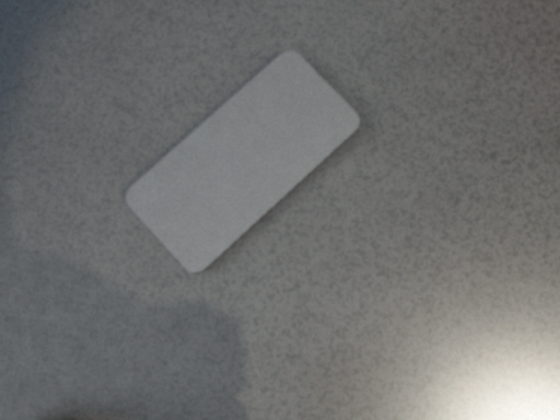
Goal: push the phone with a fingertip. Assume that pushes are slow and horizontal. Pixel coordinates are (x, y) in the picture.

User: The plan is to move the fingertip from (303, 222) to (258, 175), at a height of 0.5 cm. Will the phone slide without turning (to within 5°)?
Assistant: Yes.
